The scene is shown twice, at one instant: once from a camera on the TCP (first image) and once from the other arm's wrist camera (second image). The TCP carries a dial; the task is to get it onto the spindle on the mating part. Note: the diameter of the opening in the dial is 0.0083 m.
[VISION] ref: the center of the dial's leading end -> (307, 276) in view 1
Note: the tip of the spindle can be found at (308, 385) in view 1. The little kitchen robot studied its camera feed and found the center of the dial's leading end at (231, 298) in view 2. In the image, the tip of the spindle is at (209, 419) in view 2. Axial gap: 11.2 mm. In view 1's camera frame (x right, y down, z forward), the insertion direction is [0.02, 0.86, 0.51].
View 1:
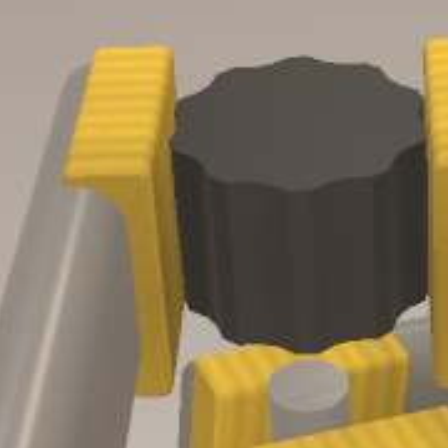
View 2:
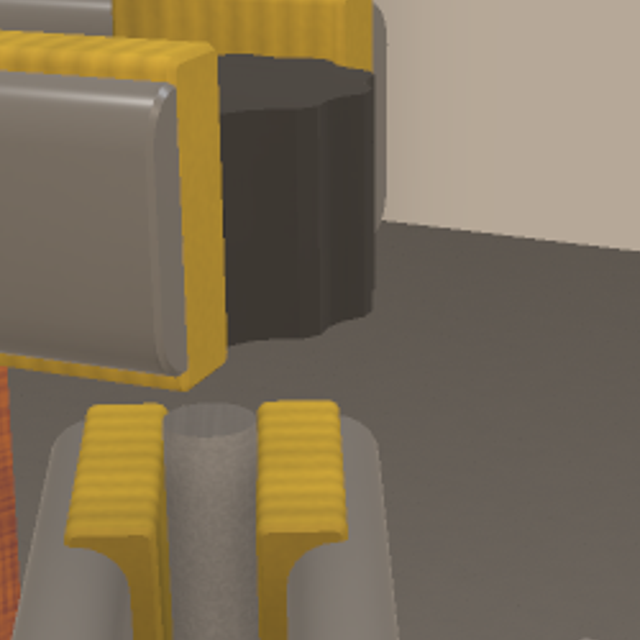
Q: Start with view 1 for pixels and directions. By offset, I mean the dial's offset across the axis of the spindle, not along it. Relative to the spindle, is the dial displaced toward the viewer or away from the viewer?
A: Away from the viewer
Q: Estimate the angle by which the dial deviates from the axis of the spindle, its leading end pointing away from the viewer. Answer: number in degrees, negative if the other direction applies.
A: 0
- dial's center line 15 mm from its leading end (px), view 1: (300, 144)
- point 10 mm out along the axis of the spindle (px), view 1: (303, 303)
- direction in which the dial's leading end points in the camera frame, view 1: [0.02, 0.86, 0.51]
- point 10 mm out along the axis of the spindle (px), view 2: (204, 307)
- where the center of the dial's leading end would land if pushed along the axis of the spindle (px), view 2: (235, 424)
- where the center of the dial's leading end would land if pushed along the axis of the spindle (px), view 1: (311, 368)
